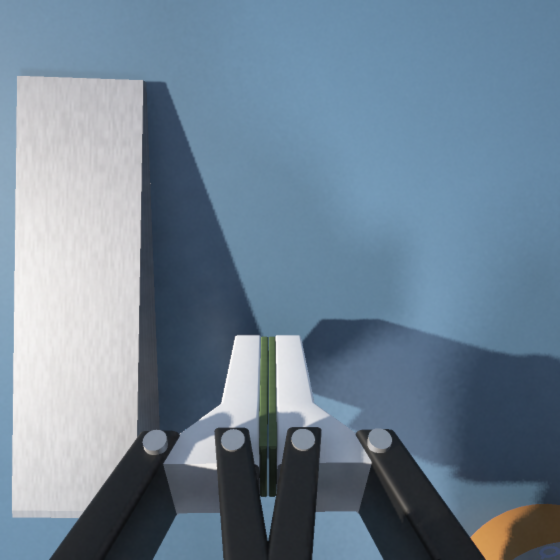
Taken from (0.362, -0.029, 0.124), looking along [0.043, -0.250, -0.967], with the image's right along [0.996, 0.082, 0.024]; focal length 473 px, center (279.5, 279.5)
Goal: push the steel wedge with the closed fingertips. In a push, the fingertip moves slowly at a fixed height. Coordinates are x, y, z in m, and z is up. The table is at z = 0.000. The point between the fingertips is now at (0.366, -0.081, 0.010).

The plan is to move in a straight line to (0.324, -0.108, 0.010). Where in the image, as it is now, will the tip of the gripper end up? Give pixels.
(106, 444)

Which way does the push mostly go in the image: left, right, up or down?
left

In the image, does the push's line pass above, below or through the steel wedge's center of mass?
Below it

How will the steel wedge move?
It slides, and turns clockwise by about 35° (seen from above).
